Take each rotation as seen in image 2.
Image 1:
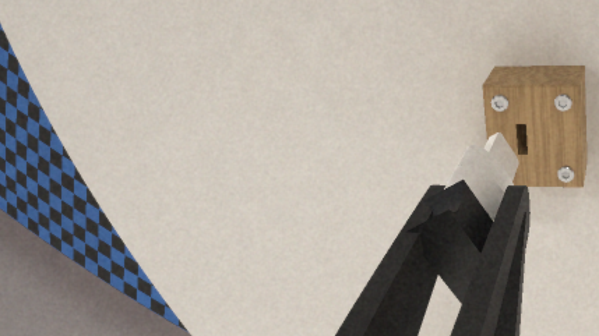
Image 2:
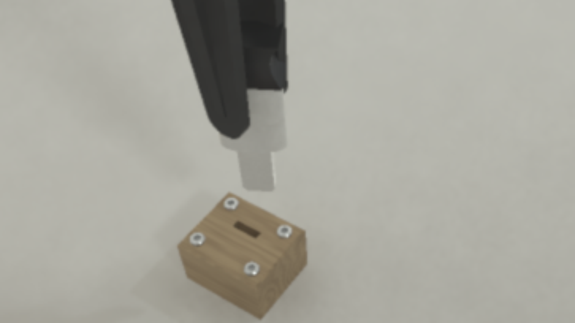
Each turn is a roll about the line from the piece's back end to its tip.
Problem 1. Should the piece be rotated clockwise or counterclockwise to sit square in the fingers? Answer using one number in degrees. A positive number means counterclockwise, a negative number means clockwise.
-29
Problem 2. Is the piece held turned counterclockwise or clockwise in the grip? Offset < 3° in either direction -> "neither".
Counterclockwise
